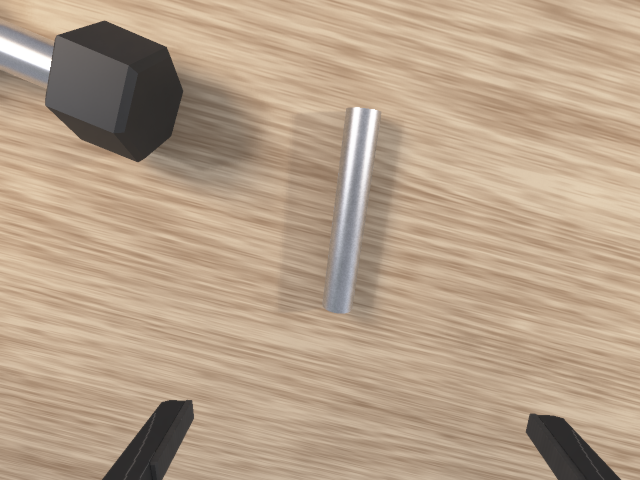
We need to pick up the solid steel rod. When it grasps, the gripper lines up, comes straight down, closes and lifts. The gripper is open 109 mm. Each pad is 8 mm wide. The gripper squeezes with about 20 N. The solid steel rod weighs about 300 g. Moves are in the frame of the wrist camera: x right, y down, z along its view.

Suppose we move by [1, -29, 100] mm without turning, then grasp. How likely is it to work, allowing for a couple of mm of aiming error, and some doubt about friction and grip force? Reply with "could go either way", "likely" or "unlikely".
unlikely

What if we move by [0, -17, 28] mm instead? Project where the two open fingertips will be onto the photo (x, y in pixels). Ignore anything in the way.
[218, 334] and [484, 343]

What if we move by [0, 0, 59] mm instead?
[237, 350] and [453, 357]

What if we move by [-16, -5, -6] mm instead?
[138, 402] and [487, 417]

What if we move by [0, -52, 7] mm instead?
[201, 250] and [513, 258]

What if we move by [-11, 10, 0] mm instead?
[162, 439] and [493, 453]
